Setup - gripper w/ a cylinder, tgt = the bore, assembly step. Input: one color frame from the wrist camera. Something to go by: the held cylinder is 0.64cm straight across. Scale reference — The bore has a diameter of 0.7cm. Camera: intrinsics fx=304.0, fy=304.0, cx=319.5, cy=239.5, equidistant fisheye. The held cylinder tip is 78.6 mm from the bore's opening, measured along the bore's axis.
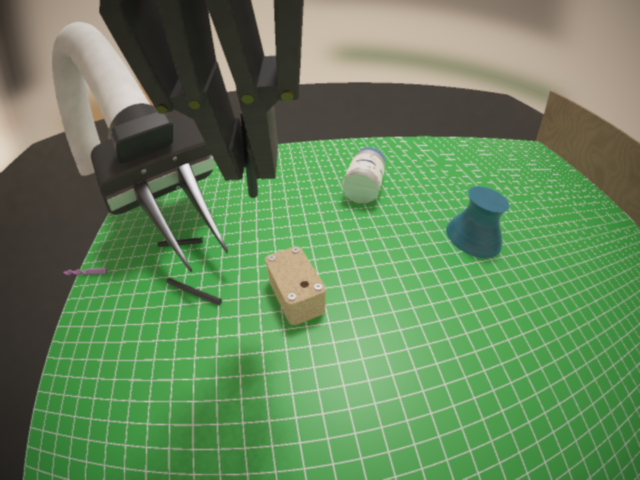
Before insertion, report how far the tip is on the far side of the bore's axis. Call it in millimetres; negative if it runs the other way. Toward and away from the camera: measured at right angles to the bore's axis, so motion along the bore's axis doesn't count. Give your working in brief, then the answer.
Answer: Tip at (253, 197), bore at (304, 284)
Gap along the axis ≈ 78.6 mm
Pushed straight in, it lands at (269, 282)
Its miss has a component of 6.7 px further from the camera
Scale that way ≈ 0.99 px/mm
Offset = 6.7 / 0.99 = 6.8 mm
Answer: 6.8
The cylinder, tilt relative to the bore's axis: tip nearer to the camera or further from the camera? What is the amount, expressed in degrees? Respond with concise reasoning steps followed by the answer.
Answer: Tip at (253, 197)
30 mm back along its center line: (249, 153)
If it were straight, that would be at (246, 152)
The difference has a component of 1.6 px nearer to the camera
At about 0.76 px/mm, that's 1.6 / 0.76 = 2.1 mm
Its tail end leans asin(2.1 / 30) = 4° that way, so its tip points further from the camera
Answer: 4 degrees further
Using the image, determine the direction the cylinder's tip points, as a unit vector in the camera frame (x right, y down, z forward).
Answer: [-0.06, 0.70, 0.71]
